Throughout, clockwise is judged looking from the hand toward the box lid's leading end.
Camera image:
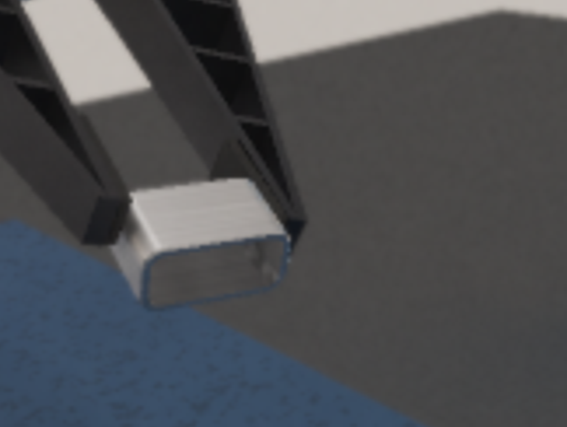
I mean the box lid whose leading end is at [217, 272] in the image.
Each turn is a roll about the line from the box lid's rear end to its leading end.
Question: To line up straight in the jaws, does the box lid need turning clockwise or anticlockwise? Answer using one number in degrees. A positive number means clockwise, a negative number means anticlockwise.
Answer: -16
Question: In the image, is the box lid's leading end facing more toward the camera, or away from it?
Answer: toward
